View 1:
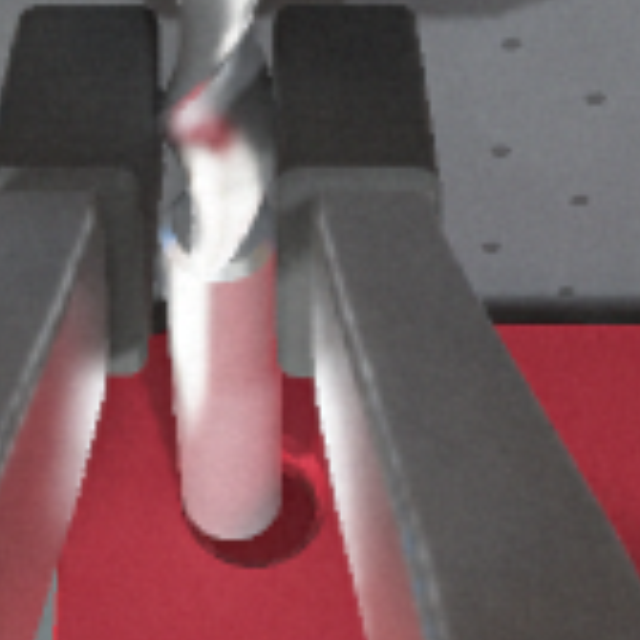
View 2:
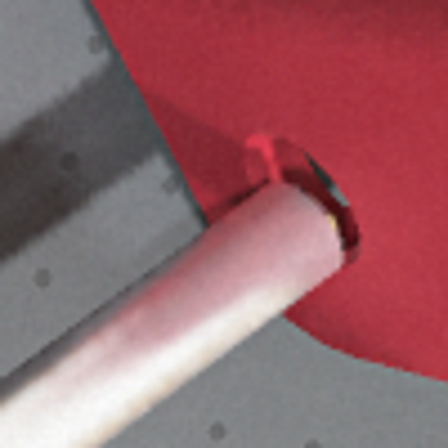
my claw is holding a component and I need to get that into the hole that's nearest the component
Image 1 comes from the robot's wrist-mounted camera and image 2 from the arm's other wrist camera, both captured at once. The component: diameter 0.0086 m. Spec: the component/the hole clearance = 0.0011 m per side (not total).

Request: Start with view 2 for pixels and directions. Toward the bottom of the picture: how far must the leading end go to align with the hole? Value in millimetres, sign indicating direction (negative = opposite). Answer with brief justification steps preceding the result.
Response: Leading end at (310, 220), hole at (300, 200)
Gap along the axis ≈ 0.2 mm
Pushed straight in, it lands at (311, 219)
Its miss has a component of 22.1 px toward the bottom of the picture
Scale that way ≈ 12.82 px/mm
Offset = 22.1 / 12.82 = 1.7 mm
=> -1.7
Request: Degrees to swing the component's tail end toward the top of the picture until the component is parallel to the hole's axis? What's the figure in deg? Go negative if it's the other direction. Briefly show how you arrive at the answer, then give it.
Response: Leading end at (310, 220)
30 mm back along its center line: (16, 438)
If it were straight, that would be at (16, 438)
The difference has a component of 0.1 px toward the bottom of the picture
At about 13.34 px/mm, that's 0.1 / 13.34 = 0.0 mm
Its tail end leans asin(0.0 / 30) = 0° that way
=> 0
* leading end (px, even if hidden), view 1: (232, 496)
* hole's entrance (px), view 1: (254, 496)
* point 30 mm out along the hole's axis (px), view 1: (247, 309)
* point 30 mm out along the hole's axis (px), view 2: (5, 417)
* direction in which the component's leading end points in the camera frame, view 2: [0.81, -0.55, 0.21]
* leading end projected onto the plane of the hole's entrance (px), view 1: (232, 497)
